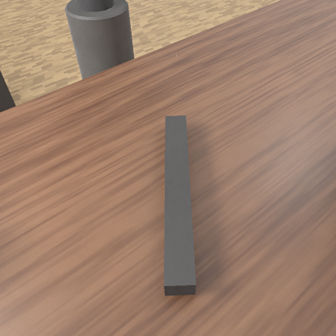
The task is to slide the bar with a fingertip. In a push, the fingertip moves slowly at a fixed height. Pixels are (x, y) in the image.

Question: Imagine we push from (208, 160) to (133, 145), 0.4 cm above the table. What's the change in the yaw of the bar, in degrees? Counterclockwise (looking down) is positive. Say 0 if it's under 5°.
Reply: 32
